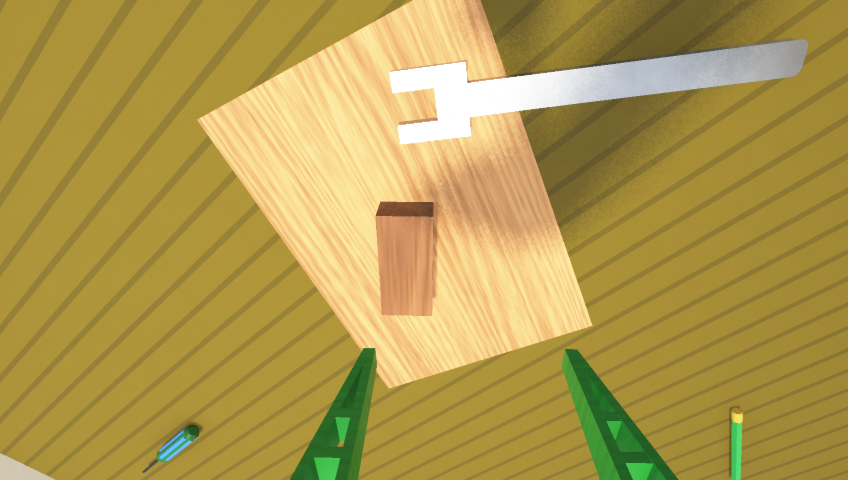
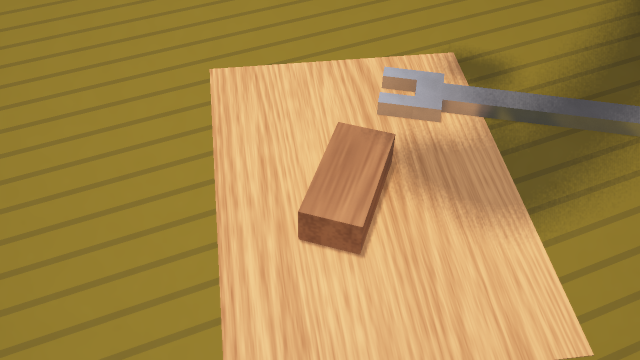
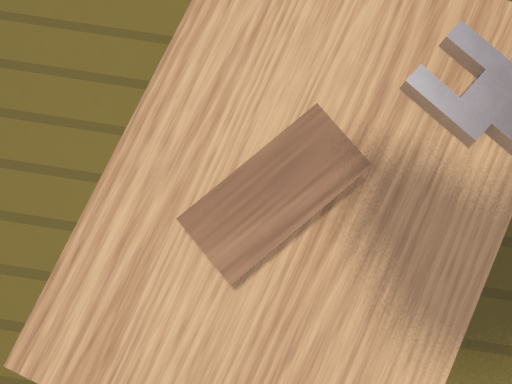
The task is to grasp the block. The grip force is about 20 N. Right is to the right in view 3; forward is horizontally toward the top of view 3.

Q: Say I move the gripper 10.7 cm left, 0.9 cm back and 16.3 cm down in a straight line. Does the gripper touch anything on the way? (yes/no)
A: yes
